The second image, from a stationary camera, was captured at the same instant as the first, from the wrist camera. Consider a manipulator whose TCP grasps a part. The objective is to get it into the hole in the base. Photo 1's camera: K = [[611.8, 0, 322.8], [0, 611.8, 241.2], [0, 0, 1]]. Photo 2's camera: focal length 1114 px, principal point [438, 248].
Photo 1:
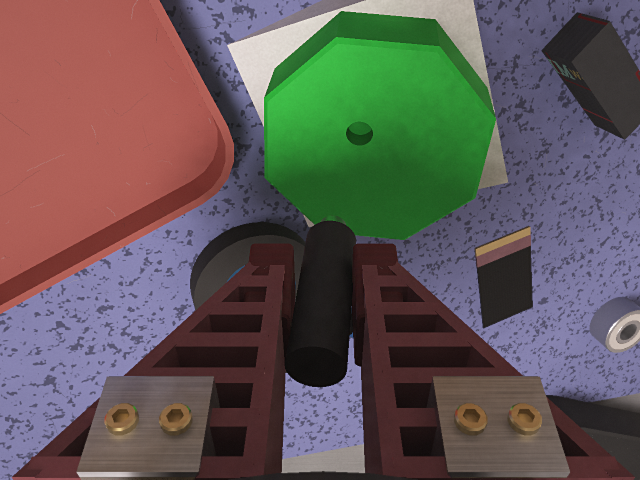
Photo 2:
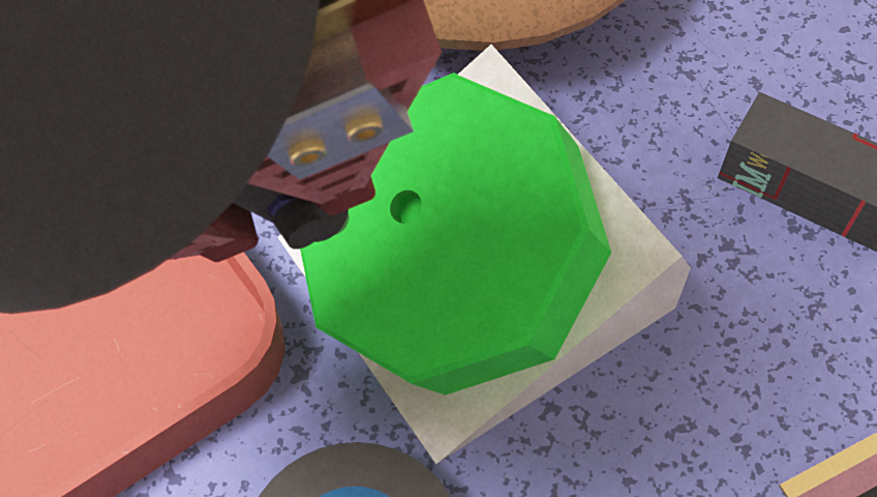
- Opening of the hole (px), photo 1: [359, 133]
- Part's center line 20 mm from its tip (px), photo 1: [326, 277]
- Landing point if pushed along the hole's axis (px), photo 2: [397, 255]
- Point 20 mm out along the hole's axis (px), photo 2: [367, 180]
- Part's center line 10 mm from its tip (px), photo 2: [309, 204]
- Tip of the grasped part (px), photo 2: [334, 218]
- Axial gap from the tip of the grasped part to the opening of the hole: 30.8 mm
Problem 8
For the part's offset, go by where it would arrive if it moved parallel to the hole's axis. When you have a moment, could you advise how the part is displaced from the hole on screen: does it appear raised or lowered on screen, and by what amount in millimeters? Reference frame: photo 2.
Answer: Lowered, 11.1 mm
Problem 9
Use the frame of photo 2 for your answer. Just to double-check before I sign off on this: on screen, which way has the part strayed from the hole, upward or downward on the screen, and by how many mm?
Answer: Downward, 11.1 mm
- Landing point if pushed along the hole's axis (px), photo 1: [340, 162]
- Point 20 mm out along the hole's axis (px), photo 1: [356, 171]
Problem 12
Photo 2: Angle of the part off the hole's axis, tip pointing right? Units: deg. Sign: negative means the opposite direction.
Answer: 0.0
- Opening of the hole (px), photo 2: [405, 206]
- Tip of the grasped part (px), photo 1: [333, 225]
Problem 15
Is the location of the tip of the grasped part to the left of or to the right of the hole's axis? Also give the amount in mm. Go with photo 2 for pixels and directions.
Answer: 2.0 mm left
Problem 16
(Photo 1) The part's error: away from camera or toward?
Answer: Away from the camera.
